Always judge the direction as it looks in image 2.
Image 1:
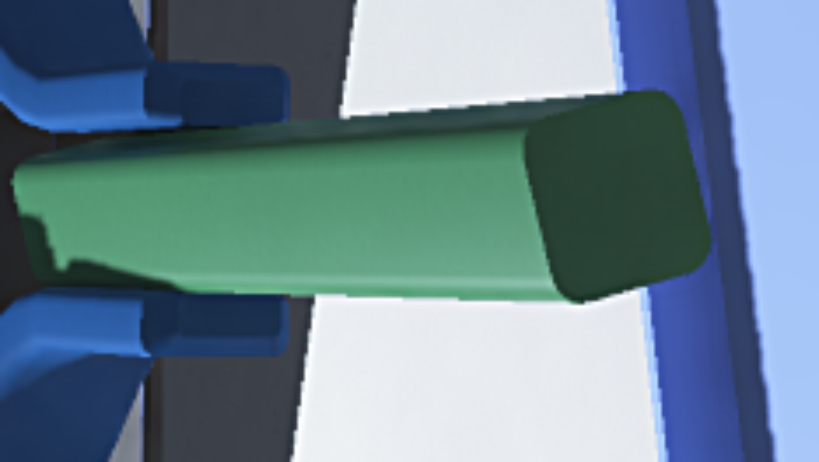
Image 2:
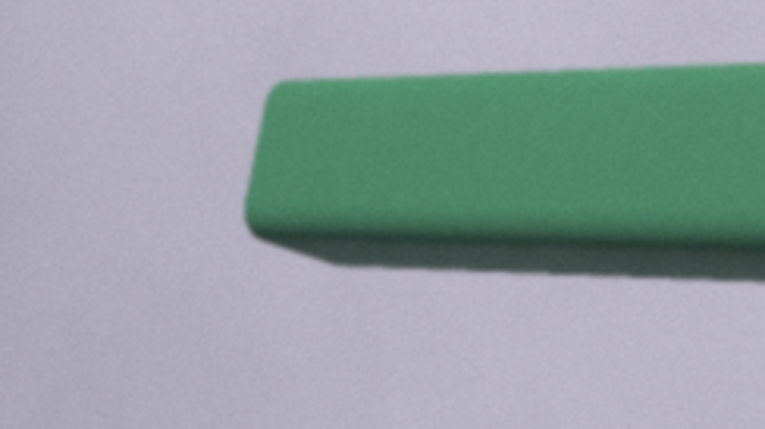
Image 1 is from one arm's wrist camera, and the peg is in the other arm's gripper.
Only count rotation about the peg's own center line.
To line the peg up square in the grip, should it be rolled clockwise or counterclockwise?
Counterclockwise
